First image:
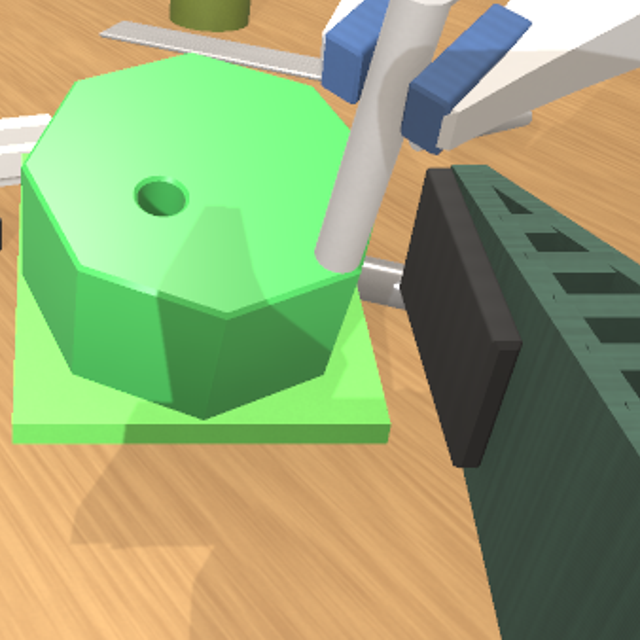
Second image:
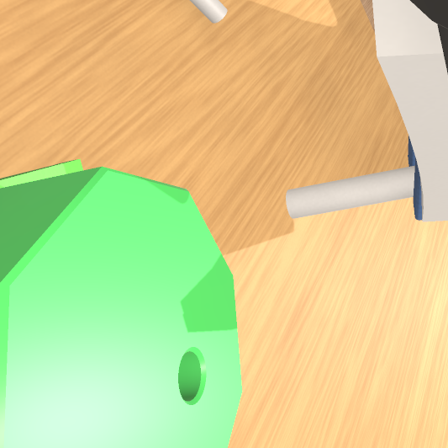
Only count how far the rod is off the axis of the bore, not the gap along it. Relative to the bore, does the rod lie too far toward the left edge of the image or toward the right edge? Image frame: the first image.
It lies too far toward the right edge.
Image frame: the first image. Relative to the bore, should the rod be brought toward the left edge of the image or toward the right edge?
It should be brought toward the left edge.
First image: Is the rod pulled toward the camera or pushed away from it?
pulled
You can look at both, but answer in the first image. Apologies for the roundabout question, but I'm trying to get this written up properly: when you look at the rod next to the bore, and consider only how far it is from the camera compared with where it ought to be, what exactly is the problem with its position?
It's too close to the camera
